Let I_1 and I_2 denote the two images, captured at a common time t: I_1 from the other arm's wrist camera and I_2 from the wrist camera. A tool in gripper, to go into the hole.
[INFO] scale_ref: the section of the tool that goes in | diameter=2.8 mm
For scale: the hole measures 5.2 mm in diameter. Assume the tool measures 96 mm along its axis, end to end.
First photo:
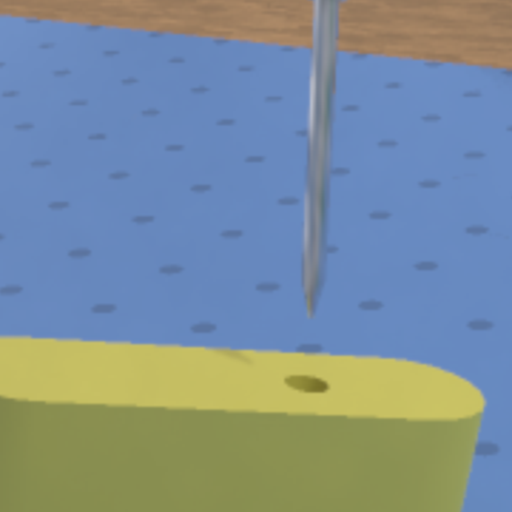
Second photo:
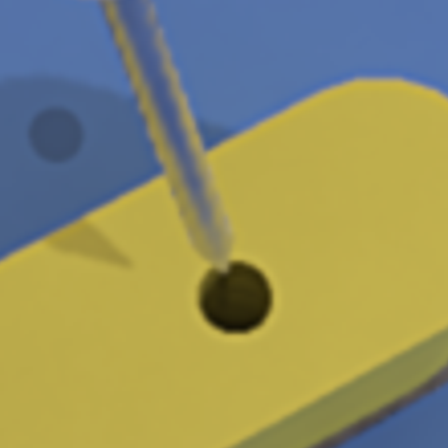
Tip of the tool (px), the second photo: [223, 270]
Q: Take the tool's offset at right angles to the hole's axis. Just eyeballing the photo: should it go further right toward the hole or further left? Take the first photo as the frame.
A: It should go further right.
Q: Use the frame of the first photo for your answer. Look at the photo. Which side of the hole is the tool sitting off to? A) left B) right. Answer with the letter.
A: A
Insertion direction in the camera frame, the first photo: [-0.15, 0.89, 0.42]
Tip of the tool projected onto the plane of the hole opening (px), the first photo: [300, 381]
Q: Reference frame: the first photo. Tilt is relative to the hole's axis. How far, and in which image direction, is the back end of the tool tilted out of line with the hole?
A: 7° to the left
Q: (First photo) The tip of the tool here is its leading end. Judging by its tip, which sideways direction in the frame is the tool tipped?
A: Right
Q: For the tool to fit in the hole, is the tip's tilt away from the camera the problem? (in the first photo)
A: No
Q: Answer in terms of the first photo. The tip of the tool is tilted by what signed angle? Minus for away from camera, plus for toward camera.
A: +18°
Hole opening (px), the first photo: [307, 383]
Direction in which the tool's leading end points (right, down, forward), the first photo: [-0.05, 0.99, 0.11]
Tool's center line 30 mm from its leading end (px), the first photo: [324, 47]
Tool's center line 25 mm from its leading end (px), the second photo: [147, 61]
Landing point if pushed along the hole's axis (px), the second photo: [222, 293]
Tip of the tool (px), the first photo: [311, 318]
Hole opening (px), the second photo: [235, 297]
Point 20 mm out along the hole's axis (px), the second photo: [240, 234]
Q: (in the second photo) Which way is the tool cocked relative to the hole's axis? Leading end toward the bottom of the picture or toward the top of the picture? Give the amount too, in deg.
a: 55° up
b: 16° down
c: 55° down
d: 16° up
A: b
